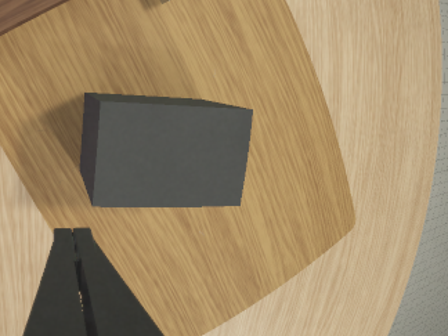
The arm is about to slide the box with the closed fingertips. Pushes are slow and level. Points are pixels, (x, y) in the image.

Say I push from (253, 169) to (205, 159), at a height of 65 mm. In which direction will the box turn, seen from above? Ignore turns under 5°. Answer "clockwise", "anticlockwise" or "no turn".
no turn

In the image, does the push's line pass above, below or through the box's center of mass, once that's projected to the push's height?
Through it

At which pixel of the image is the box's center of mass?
(157, 144)

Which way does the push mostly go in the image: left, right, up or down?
left
